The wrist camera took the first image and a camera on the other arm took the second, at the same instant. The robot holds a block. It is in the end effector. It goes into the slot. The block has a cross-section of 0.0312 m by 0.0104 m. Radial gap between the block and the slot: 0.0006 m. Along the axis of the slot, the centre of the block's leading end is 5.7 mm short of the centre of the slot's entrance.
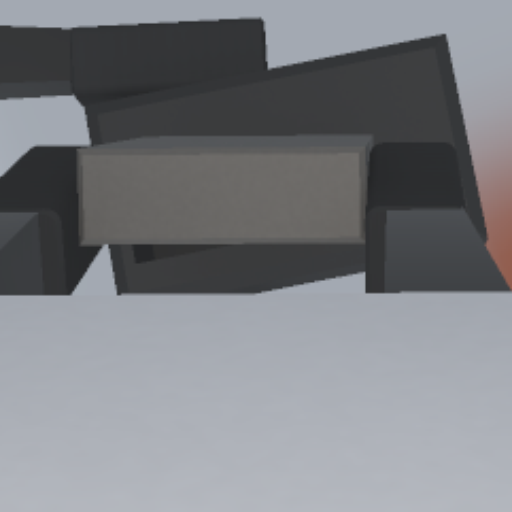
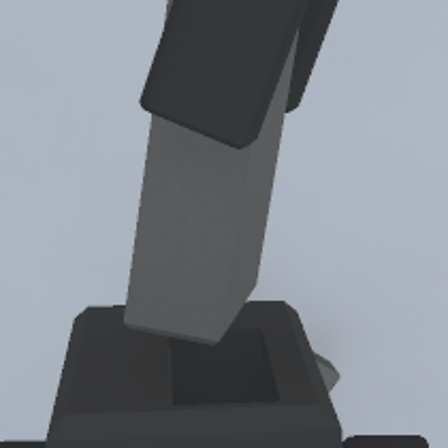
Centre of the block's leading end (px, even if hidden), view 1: (260, 173)
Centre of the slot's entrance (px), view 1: (239, 202)
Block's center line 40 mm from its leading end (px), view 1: (227, 193)
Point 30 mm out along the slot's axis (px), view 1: (207, 173)
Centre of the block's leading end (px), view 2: (194, 307)
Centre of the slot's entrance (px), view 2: (220, 363)
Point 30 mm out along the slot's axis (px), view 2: (209, 97)
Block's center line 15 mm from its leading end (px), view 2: (214, 180)
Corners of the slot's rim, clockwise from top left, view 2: (169, 331), (261, 328), (280, 401), (170, 405)
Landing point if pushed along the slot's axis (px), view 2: (196, 354)
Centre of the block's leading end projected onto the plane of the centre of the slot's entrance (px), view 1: (265, 178)
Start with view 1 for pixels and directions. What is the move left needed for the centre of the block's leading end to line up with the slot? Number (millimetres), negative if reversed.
3.6
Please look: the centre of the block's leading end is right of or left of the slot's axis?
Right
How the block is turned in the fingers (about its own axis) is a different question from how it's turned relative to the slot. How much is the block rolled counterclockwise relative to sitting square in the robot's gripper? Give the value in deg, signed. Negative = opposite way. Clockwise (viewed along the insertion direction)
0
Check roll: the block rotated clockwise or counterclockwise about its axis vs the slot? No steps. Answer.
Clockwise
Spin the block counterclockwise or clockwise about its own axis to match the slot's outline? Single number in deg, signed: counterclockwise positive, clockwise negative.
11
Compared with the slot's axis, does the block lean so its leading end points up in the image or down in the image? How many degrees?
Up, 11 degrees
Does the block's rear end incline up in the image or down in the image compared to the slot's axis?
Down
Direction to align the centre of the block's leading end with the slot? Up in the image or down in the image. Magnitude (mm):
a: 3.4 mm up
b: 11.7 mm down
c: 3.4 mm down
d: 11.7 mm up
c
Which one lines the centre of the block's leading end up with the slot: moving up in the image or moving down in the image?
Down
